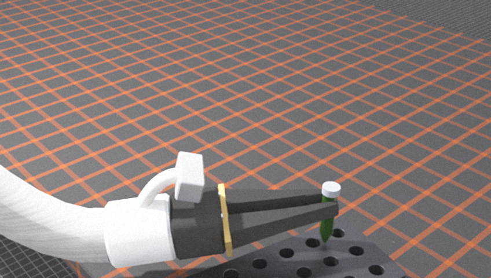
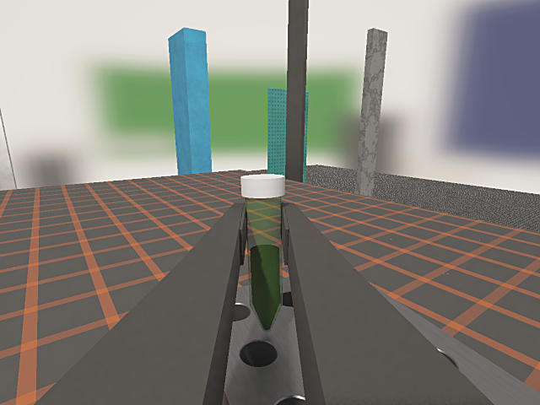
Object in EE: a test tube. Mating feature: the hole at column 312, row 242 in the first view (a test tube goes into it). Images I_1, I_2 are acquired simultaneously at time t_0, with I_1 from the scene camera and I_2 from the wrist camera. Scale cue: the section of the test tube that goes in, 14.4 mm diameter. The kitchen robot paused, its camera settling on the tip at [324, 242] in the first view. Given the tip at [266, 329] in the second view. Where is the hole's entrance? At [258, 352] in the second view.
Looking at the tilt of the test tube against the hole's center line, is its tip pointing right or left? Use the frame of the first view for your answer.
left

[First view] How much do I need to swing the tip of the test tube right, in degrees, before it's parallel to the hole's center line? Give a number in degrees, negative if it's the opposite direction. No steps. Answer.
2

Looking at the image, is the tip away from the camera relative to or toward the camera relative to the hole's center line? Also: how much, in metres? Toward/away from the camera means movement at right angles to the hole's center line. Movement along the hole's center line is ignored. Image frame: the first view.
toward, 0.0005 m

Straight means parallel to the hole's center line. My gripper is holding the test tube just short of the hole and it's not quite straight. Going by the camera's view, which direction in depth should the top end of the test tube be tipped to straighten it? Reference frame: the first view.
Toward the camera

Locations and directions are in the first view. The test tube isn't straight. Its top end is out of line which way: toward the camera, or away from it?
away

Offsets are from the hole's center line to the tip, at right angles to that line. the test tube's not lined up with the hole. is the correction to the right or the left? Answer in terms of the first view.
to the left
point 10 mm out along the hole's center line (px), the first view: [313, 235]
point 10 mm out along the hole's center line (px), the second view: [258, 331]
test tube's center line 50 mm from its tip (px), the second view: [263, 220]
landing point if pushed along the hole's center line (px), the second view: [266, 334]
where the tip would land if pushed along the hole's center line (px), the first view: [324, 244]
